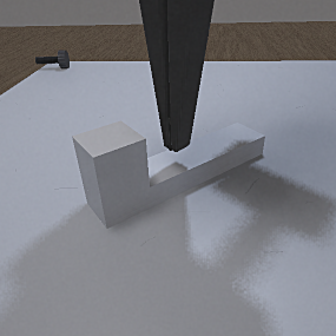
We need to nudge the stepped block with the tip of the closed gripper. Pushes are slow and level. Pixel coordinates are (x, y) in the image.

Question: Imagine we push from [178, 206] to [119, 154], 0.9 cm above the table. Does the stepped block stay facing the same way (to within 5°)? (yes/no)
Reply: no
